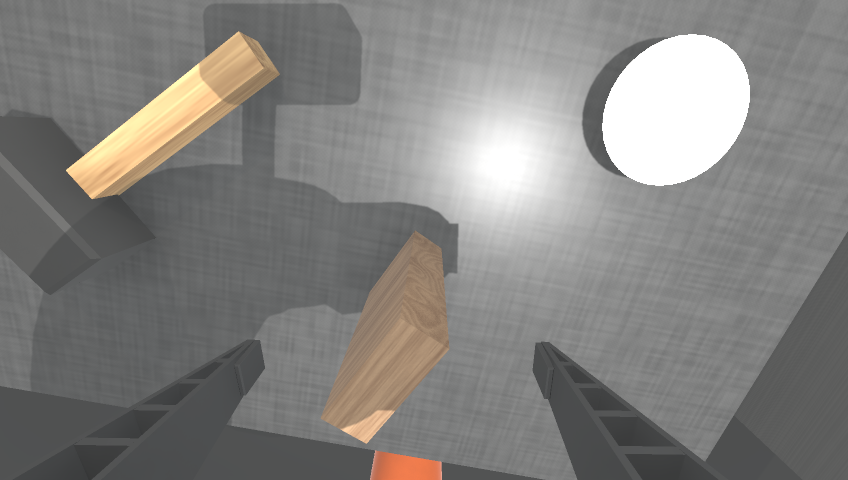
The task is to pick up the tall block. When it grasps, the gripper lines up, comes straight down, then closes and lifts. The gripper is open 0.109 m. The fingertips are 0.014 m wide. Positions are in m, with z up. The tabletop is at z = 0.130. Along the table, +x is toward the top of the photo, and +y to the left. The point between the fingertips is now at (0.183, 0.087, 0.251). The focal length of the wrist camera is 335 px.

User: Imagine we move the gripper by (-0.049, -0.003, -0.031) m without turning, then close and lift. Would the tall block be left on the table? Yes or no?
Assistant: Yes

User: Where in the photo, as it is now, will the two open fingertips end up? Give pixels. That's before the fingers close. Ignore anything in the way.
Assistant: (310, 394) and (513, 397)
